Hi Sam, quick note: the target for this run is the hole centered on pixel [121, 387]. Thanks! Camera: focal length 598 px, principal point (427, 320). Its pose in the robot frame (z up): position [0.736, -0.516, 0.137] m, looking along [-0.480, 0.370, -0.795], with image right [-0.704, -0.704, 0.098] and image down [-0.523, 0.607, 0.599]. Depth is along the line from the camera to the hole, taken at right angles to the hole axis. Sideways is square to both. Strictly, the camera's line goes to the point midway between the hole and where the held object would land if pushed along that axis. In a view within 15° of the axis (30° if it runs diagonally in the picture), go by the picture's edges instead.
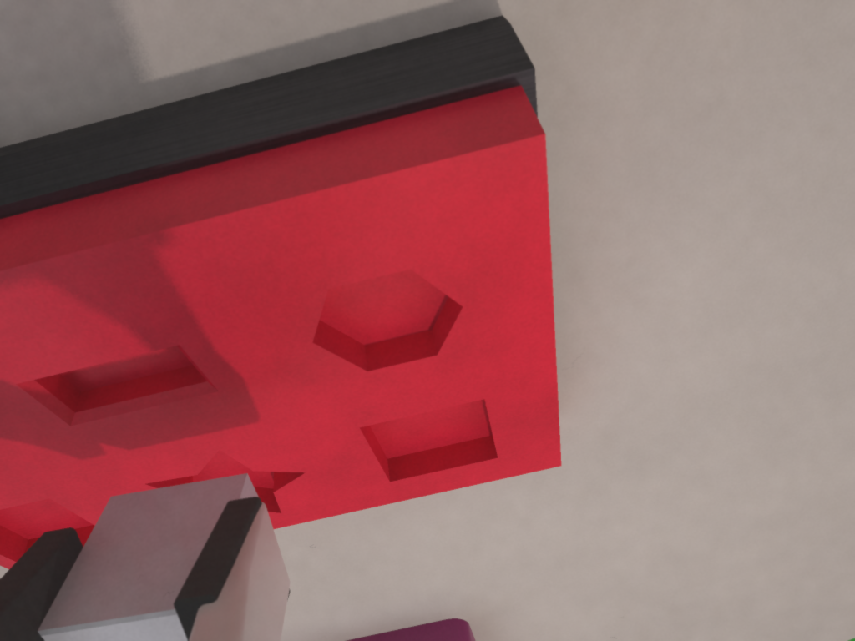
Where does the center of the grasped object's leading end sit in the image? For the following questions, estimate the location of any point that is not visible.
(190, 502)

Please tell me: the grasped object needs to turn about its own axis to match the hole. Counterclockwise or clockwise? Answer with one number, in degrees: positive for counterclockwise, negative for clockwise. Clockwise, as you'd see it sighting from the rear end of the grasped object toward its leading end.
2

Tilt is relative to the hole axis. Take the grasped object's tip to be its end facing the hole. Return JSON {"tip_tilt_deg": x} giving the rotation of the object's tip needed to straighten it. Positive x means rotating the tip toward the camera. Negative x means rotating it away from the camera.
{"tip_tilt_deg": 15}

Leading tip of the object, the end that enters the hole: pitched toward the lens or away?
Away

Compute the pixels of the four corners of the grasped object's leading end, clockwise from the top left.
(116, 495), (246, 473), (262, 508), (137, 529)

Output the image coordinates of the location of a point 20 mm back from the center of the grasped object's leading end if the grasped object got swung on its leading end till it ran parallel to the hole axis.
(178, 596)

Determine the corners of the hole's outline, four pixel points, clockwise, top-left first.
(31, 387), (175, 352), (206, 388), (72, 420)

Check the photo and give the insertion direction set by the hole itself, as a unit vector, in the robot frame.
[0.17, -0.11, -0.98]

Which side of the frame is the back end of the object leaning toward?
Left

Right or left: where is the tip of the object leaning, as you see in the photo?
right

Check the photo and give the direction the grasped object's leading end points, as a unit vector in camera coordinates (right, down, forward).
[-0.04, -0.51, 0.86]

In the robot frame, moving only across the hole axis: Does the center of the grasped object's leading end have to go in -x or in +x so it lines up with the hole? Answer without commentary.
+x

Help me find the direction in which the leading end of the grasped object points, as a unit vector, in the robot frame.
[-0.12, 0.04, -0.99]

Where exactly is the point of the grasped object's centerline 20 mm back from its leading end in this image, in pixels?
(159, 581)

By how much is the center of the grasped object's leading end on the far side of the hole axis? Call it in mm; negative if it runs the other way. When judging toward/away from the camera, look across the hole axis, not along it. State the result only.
11.1
